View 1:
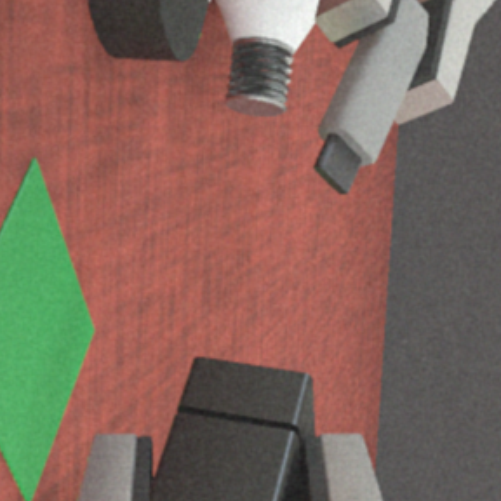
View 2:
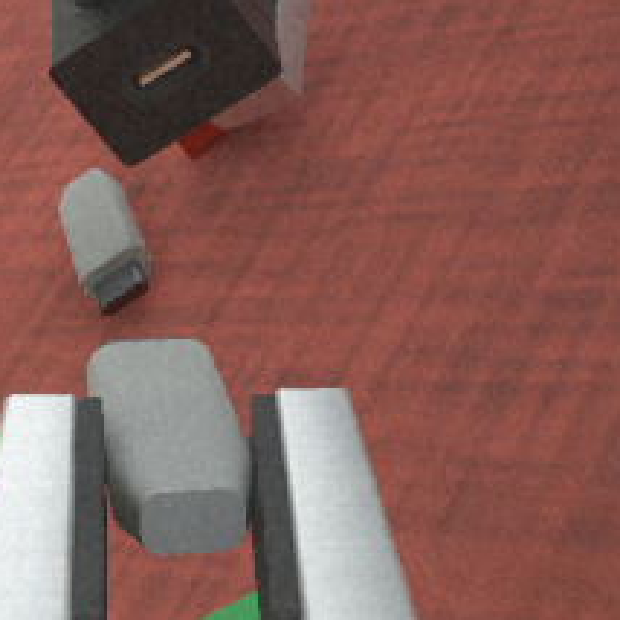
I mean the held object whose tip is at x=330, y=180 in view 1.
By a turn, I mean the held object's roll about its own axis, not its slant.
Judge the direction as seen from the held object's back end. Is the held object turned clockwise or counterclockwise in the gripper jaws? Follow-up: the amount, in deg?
counterclockwise, 1°
